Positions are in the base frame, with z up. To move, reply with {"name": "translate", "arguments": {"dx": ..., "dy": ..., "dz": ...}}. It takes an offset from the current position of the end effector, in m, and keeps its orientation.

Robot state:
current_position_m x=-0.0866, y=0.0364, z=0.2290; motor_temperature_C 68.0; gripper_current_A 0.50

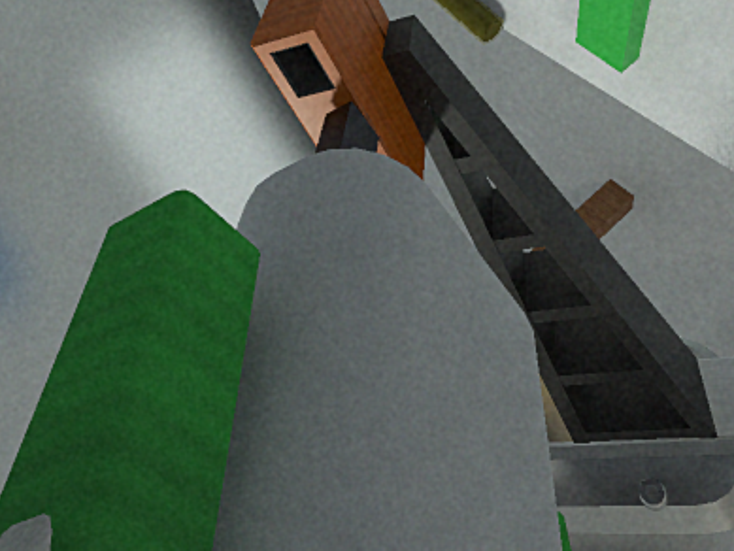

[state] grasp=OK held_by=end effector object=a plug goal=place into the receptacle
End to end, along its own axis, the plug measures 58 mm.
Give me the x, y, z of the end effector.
x=-0.0866, y=0.0364, z=0.2290

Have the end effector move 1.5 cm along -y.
{"name": "translate", "arguments": {"dx": 0.0000, "dy": -0.0150, "dz": 0.0000}}
